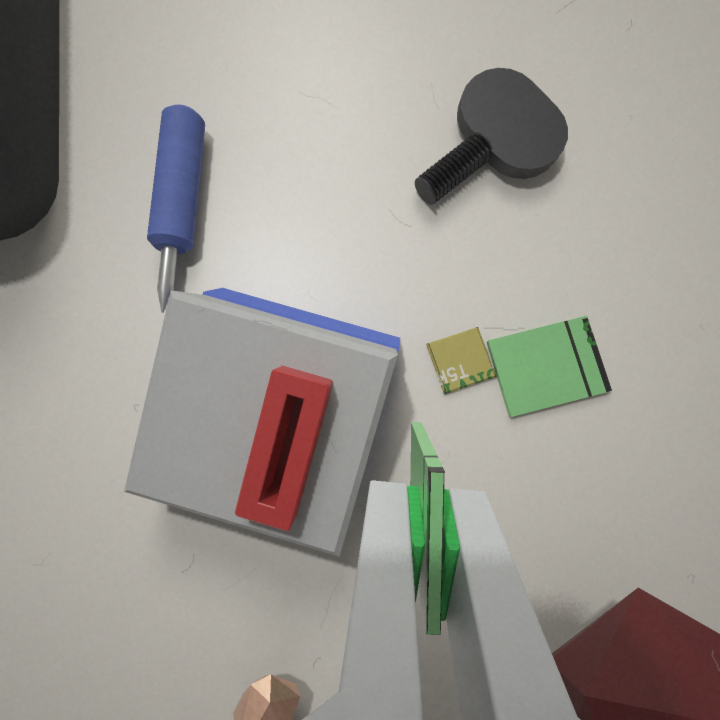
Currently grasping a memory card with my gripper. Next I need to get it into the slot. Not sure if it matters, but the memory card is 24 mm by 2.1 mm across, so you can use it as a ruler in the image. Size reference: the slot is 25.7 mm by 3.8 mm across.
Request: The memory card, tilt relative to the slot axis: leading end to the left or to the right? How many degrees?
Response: Left, 1.3°
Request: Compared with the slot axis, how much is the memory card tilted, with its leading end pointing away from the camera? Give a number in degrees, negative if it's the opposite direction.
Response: 0.8
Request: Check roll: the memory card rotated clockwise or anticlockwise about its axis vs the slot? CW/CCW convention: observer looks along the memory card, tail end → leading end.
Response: Anticlockwise
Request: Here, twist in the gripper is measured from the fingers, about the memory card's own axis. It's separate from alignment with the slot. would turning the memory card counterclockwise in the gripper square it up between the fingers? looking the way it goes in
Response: no
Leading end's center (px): (415, 478)
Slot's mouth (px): (280, 451)
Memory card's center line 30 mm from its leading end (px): (433, 547)
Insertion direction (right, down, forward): [0.06, -0.09, 0.99]
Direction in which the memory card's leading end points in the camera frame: [0.04, -0.08, 1.00]
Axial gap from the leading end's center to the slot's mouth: 4.5 mm
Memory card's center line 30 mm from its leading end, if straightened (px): (428, 549)
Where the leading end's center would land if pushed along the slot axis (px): (413, 471)
